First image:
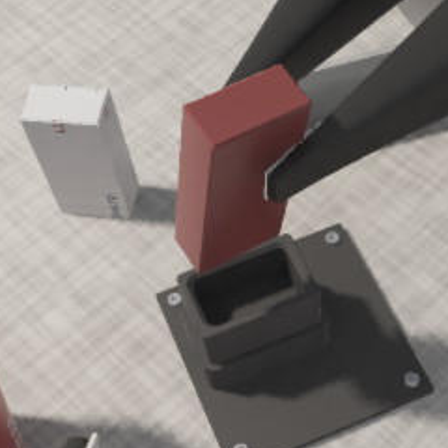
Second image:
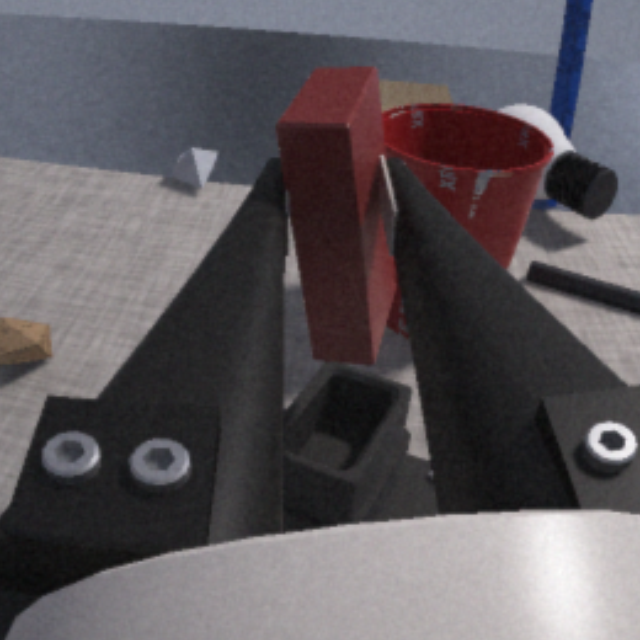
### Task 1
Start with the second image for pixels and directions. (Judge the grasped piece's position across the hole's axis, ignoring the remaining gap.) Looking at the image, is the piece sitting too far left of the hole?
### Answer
No
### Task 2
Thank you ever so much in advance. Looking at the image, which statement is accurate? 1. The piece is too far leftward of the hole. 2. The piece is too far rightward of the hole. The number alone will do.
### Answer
2
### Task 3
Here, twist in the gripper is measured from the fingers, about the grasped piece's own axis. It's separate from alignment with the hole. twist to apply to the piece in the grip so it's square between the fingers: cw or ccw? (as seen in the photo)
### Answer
ccw
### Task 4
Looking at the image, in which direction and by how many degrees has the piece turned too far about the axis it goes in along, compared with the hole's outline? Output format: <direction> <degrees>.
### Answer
counterclockwise 11
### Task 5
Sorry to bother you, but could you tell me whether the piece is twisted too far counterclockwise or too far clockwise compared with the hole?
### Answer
Counterclockwise
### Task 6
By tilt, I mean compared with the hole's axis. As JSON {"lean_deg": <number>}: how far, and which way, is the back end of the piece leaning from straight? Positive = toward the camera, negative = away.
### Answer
{"lean_deg": 6}
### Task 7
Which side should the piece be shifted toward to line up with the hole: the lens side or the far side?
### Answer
the lens side
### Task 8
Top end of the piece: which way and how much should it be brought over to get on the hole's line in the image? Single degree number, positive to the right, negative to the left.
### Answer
10°
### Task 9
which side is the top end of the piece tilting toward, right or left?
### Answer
left
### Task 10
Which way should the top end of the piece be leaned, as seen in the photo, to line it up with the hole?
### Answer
Right
